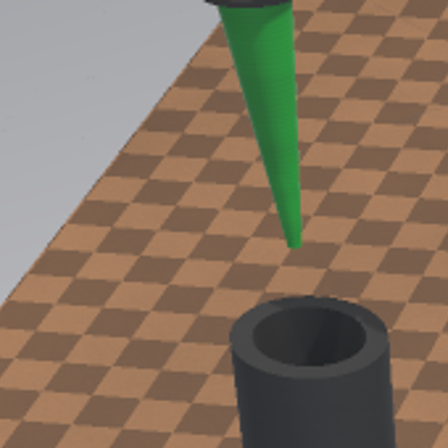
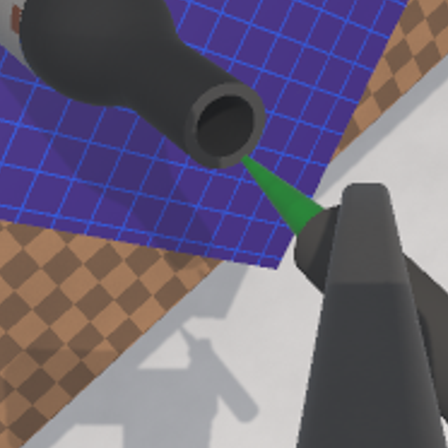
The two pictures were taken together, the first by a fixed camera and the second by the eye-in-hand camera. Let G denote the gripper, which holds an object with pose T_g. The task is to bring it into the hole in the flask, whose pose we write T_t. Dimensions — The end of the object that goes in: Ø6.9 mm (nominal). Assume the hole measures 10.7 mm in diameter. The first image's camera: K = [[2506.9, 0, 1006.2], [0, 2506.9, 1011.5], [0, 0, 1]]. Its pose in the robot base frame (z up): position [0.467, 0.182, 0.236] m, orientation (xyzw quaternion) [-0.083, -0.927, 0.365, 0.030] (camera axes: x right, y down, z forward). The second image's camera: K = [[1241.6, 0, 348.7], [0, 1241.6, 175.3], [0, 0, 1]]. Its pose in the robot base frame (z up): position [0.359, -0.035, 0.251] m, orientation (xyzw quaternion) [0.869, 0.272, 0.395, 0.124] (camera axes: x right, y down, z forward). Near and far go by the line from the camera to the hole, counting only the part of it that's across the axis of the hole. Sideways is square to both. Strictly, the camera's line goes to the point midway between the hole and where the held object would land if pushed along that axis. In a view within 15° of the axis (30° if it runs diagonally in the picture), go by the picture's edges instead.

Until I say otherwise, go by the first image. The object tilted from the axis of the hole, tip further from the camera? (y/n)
no
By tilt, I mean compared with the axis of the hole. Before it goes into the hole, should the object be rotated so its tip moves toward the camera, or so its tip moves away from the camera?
It should be rotated so its tip moves away from the camera.
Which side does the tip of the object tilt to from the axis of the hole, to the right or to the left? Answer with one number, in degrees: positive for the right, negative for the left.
+4
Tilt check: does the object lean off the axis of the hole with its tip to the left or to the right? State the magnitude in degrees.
4 degrees right
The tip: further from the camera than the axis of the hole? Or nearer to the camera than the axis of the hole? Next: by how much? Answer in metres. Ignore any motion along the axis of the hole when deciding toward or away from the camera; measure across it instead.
0.002 m further
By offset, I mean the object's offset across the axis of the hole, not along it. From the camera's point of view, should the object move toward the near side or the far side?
Toward the near side.
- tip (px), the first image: [294, 245]
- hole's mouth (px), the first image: [309, 336]
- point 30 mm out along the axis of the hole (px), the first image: [282, 35]
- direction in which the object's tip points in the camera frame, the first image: [-0.03, 0.75, 0.67]
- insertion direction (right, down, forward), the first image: [-0.12, 0.69, 0.71]
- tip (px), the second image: [245, 159]
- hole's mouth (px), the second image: [225, 126]
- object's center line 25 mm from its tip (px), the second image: [329, 240]
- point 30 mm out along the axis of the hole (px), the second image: [324, 199]
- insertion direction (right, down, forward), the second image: [-0.55, -0.38, 0.75]
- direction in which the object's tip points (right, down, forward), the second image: [-0.54, -0.48, 0.70]
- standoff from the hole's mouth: 0.008 m
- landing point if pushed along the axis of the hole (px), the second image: [220, 140]
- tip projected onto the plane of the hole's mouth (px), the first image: [302, 323]
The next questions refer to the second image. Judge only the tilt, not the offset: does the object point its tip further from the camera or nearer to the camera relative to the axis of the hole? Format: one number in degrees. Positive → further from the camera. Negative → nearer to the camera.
-4
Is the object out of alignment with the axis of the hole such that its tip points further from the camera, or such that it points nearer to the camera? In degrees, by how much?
4 degrees nearer
